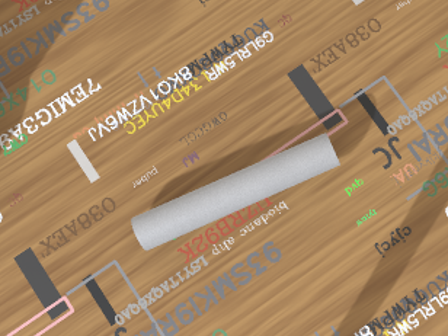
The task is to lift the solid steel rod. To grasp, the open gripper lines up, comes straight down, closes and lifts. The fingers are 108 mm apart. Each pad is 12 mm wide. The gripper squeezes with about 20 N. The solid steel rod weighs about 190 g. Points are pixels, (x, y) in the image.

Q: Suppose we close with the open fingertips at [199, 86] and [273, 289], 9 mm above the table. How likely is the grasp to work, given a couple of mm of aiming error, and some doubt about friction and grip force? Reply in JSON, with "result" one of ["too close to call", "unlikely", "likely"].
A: {"result": "too close to call"}
